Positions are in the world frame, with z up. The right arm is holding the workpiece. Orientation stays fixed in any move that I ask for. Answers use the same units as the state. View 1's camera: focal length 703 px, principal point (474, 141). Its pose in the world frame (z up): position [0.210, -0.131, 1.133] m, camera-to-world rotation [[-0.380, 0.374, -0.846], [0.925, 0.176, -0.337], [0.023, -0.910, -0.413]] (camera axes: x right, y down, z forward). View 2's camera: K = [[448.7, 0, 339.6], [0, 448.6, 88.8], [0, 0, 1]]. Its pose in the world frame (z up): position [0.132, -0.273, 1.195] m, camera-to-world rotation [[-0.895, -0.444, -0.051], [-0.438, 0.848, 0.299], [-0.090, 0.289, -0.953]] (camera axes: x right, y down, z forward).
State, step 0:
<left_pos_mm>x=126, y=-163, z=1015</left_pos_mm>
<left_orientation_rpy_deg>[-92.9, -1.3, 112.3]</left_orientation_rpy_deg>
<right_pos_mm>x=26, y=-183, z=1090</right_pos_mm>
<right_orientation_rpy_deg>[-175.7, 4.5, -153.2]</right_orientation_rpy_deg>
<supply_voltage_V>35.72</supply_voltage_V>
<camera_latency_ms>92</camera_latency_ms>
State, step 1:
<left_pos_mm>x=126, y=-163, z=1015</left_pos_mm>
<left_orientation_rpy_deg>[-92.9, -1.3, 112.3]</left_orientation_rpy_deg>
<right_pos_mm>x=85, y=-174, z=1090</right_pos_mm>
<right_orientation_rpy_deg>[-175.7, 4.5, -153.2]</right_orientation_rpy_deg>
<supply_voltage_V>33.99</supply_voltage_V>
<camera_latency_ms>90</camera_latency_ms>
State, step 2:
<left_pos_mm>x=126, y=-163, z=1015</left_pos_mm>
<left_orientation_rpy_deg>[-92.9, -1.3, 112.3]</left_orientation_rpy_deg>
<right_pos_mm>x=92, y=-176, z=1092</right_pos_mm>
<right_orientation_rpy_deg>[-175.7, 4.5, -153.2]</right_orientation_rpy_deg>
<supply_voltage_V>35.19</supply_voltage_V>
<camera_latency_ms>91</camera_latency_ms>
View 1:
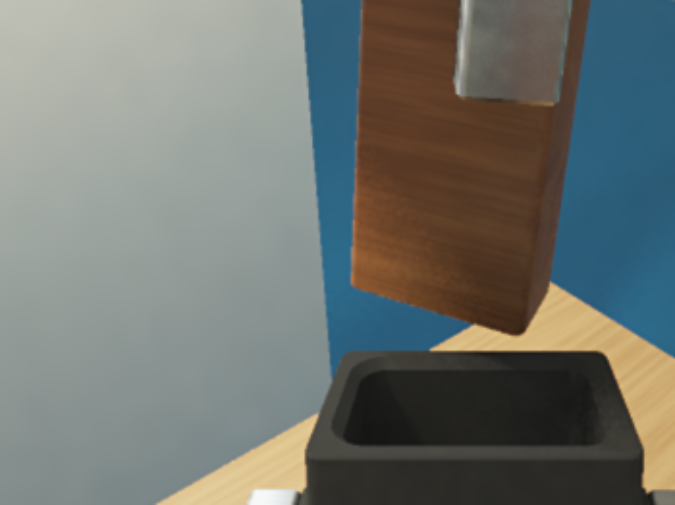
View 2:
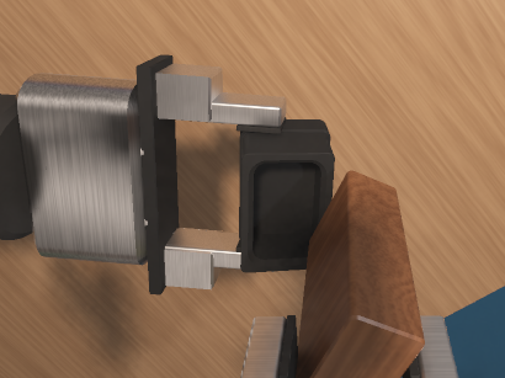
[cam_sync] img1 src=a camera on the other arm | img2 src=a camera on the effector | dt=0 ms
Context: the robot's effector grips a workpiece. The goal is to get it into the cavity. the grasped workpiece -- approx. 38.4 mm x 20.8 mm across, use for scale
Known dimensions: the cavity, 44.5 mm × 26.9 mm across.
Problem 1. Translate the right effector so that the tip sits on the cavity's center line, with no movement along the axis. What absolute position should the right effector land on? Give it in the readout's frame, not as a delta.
x=112, y=-162, z=1098

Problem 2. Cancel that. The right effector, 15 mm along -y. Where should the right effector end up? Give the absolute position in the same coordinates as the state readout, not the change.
x=92, y=-191, z=1092

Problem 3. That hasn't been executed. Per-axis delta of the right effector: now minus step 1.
x=7, y=-2, z=2

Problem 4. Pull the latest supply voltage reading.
35.19 V
